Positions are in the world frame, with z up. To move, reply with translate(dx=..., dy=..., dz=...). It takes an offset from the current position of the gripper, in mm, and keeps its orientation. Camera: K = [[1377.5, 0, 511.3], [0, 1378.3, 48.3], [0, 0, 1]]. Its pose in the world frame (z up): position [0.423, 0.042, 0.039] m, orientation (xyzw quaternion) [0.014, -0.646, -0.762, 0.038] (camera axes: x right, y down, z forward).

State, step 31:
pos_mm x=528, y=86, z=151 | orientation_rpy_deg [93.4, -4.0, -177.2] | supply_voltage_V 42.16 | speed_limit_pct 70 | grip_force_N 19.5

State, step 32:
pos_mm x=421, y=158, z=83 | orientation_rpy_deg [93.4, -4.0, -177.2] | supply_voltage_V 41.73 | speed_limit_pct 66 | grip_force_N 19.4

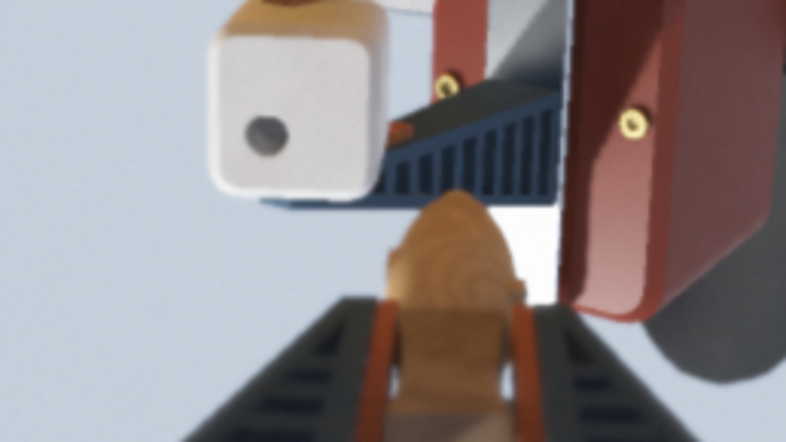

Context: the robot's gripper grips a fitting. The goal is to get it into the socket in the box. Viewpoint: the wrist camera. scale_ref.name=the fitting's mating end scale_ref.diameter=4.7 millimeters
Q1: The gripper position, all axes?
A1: x=421, y=158, z=83

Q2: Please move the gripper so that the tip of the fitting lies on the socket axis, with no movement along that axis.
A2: translate(dx=22, dy=1, dz=-8)

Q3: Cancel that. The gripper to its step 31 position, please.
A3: translate(dx=107, dy=-72, dz=68)
